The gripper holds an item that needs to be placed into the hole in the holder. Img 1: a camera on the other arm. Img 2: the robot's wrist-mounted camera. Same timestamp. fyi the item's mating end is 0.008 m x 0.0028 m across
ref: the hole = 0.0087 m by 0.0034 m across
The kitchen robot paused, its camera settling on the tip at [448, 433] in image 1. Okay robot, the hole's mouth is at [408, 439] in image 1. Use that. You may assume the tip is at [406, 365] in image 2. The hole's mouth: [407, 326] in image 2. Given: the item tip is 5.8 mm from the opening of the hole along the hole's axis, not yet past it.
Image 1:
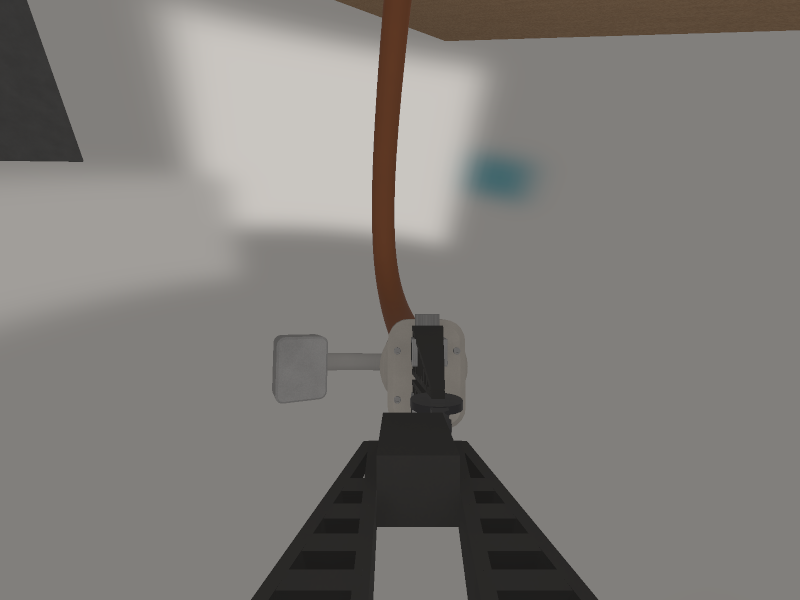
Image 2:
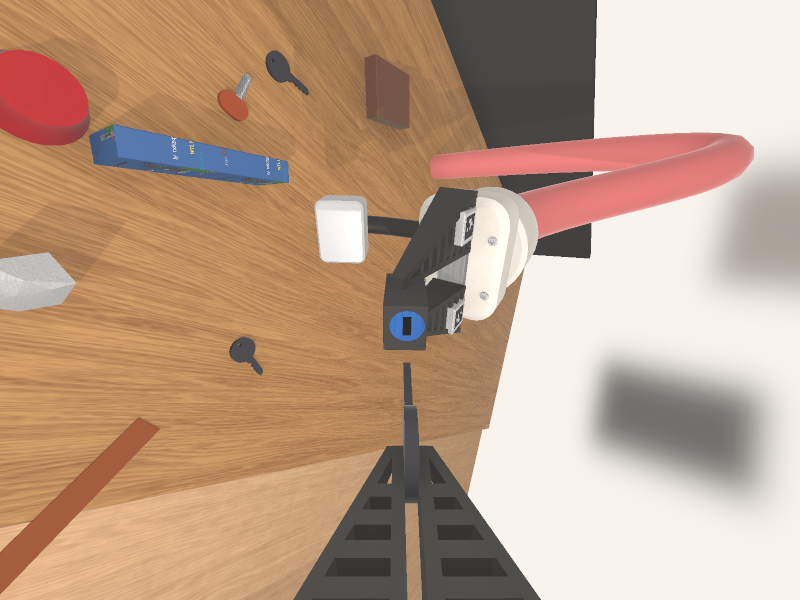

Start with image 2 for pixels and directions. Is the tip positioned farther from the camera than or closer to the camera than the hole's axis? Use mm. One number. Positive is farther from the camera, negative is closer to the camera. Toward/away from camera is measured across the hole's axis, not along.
+14.8
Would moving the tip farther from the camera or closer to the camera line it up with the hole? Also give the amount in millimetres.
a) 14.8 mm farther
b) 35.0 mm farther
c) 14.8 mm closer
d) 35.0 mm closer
c
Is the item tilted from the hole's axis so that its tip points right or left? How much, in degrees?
Left, 1°
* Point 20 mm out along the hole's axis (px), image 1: [406, 419]
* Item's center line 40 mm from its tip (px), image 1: [435, 401]
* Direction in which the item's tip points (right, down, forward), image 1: [-0.01, -0.05, -1.00]
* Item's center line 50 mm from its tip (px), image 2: [411, 491]
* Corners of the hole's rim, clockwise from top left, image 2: [403, 316], [411, 317], [411, 335], [402, 335]
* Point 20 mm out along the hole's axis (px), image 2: [407, 358]
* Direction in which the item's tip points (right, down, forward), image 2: [-0.01, -0.47, 0.88]
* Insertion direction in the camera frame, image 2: [0.01, -0.46, 0.89]
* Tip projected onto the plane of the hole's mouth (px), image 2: [406, 356]
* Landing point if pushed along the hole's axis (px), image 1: [450, 439]
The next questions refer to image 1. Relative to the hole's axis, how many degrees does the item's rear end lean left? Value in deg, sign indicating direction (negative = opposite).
0
